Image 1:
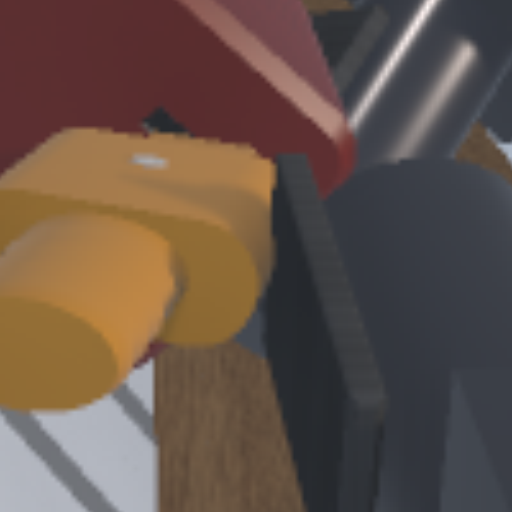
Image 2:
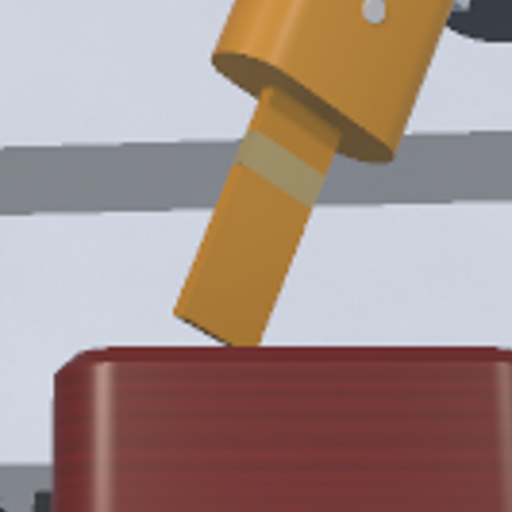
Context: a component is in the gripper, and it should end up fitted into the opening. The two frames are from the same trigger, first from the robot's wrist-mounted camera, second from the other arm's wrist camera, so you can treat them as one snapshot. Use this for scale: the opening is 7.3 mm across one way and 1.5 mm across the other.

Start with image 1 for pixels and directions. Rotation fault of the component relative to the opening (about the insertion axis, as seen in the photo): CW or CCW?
CCW

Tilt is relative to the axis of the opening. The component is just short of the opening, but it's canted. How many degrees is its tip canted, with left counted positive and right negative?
-10°

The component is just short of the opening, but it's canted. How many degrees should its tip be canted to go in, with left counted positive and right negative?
+10°

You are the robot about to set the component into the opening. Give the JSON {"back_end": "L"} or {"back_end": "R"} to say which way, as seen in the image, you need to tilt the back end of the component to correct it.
{"back_end": "R"}

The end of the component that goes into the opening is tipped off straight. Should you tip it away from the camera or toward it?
toward

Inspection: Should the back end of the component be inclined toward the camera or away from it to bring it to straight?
The back end should be inclined 20° away from the camera.

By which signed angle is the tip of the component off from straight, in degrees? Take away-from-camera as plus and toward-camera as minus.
+20°

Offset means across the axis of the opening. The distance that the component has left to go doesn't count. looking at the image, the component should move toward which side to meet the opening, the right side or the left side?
the left side

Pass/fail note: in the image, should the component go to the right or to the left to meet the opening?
To the left

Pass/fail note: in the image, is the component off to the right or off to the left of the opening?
Off to the right

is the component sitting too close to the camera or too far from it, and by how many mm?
too close to the camera, 0.9 mm

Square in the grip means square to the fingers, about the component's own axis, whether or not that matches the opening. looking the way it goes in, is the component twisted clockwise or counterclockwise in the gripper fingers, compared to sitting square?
clockwise
